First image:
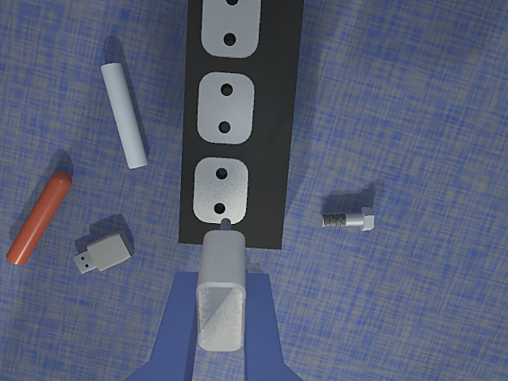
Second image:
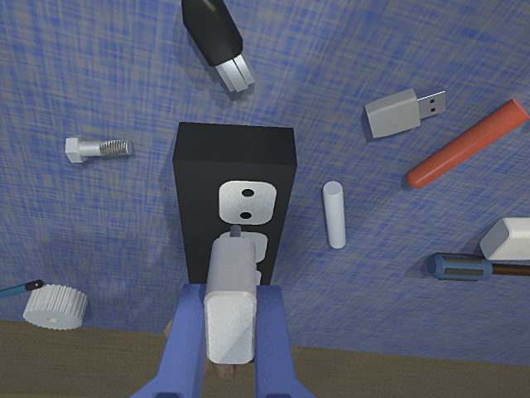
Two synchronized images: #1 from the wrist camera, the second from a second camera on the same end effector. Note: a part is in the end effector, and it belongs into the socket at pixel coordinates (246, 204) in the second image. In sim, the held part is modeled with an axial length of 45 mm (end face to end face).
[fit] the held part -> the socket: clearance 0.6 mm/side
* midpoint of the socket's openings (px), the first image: [220, 191]
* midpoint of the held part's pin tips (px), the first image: [225, 238]
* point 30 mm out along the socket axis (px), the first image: [216, 203]
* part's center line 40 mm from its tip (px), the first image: [221, 309]
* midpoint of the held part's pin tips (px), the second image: [235, 246]
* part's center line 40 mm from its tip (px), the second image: [231, 319]
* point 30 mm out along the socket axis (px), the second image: [246, 255]
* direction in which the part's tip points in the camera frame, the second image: [0.00, -0.51, 0.86]
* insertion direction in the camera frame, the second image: [0.00, -0.78, 0.63]
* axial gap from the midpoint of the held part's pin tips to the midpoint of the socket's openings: 34.5 mm
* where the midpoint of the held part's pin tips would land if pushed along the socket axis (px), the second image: [237, 185]
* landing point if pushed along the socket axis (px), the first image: [228, 219]
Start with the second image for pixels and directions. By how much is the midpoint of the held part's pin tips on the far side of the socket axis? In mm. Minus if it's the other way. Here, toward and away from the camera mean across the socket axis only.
-15.2
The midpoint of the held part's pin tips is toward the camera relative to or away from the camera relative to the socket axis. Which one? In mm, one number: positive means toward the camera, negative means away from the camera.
15.2
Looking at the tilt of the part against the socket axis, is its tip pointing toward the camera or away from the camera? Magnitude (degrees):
away, 20°
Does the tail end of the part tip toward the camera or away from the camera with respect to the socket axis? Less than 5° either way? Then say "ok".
toward
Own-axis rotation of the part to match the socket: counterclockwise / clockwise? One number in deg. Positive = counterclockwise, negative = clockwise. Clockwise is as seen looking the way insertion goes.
-2
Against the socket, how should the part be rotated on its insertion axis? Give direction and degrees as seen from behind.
Clockwise 2°
